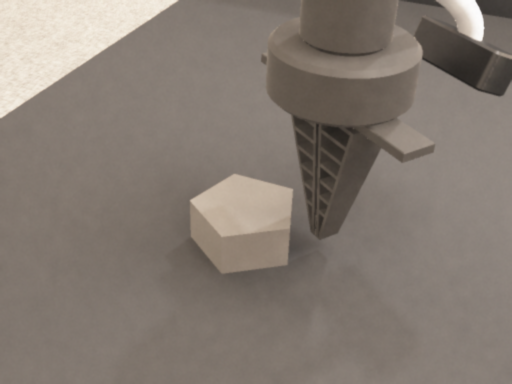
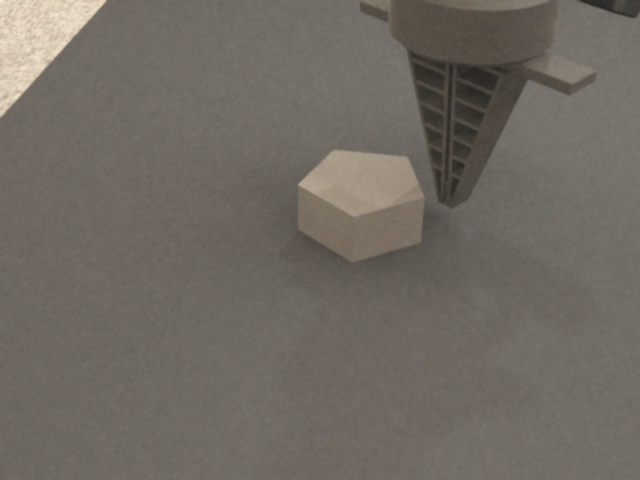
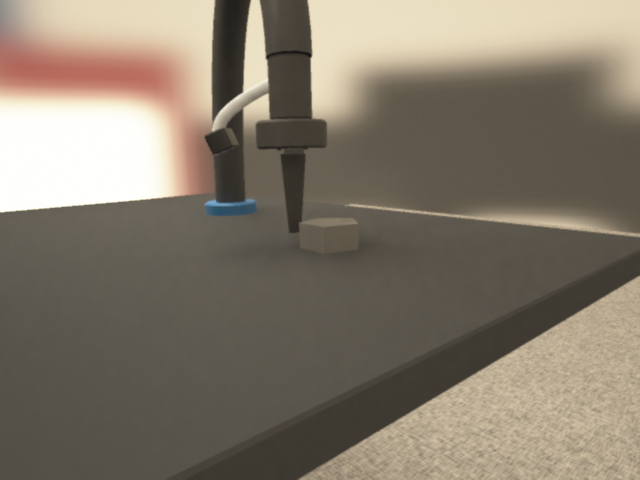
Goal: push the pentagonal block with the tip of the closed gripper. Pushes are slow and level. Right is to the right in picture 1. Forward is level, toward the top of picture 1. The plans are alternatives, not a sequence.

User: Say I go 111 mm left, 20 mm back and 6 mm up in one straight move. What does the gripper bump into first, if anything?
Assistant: The pentagonal block

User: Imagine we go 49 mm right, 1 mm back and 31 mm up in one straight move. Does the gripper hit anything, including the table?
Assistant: No.

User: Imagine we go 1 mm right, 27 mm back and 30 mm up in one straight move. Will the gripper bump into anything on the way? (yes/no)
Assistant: no

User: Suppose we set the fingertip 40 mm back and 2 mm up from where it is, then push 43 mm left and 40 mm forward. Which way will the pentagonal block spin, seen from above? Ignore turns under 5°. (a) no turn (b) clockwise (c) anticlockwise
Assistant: a

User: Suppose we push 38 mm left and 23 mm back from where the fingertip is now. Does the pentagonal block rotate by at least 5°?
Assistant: Yes.

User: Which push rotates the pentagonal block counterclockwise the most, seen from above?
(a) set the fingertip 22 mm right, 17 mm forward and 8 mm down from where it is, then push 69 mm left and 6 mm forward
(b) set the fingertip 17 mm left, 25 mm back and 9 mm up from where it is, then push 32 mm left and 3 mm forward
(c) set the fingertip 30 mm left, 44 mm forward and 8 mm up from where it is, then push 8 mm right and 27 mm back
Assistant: (a)

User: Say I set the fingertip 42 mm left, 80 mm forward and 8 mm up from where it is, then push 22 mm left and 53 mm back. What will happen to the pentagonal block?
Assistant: It slides, and turns counterclockwise by about 25° (seen from above).

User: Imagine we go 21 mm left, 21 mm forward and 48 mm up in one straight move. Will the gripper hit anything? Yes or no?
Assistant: No

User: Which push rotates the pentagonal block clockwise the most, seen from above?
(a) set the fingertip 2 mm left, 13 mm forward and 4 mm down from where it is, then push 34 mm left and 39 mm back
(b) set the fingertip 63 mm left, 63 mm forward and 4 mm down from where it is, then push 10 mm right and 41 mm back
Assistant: (a)
